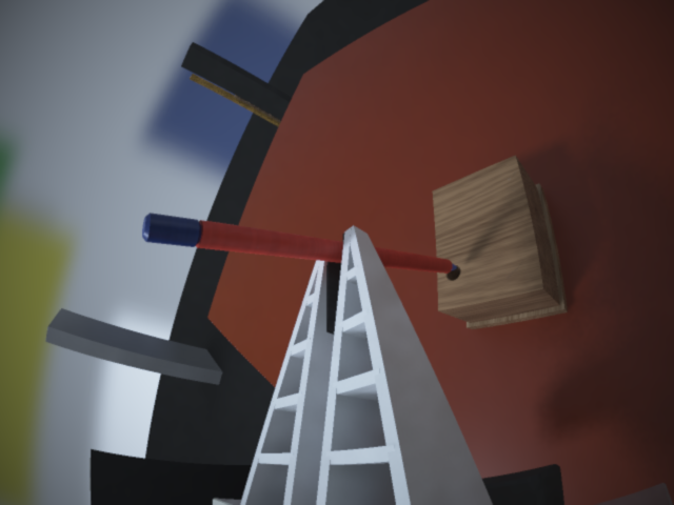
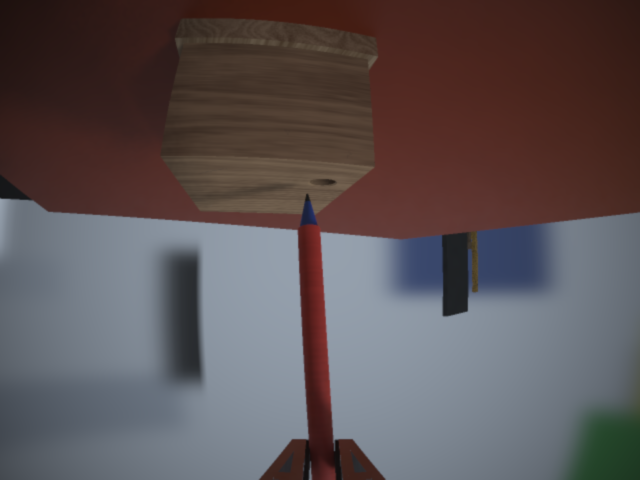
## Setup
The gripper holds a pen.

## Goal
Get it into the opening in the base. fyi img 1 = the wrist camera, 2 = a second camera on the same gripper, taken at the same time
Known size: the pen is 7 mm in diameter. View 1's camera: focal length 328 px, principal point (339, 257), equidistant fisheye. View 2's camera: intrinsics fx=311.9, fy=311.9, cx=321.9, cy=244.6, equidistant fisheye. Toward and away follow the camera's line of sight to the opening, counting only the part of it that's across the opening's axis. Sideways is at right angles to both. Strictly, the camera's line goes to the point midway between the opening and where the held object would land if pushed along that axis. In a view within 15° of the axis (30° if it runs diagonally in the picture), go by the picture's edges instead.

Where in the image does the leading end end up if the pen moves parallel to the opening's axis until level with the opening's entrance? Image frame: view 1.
(461, 270)
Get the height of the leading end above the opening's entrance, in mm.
4.1 mm
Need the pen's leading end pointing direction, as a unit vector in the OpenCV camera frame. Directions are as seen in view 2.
[-0.06, -0.95, 0.31]
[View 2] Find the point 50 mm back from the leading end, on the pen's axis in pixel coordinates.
(315, 354)
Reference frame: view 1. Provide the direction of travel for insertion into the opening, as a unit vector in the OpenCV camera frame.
[0.75, 0.32, 0.59]
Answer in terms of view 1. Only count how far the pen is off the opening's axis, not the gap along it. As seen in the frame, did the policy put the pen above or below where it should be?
Above
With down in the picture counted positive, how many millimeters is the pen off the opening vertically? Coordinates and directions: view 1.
-3.2 mm
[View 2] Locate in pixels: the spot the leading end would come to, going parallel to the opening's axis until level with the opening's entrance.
(307, 182)
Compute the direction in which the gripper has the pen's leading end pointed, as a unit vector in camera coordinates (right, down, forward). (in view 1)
[0.75, 0.09, 0.66]
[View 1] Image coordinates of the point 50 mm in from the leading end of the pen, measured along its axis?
(399, 260)
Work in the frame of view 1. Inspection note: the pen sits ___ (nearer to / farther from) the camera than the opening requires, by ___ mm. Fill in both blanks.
Nearer to, 3.9 mm
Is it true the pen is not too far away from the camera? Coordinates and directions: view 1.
Yes
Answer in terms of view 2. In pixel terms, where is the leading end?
(307, 194)
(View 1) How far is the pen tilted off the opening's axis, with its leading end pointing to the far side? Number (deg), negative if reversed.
9
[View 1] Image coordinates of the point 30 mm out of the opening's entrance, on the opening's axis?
(421, 254)
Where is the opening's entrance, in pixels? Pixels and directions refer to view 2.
(322, 183)
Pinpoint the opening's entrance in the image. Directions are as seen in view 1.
(453, 272)
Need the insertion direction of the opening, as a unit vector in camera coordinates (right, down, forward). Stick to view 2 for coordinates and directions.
[0.00, -1.00, 0.09]
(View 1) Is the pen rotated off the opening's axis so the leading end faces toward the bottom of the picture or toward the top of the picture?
Up
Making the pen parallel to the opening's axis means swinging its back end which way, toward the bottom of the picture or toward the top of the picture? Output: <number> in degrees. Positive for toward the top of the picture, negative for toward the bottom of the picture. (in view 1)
11
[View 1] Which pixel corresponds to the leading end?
(457, 267)
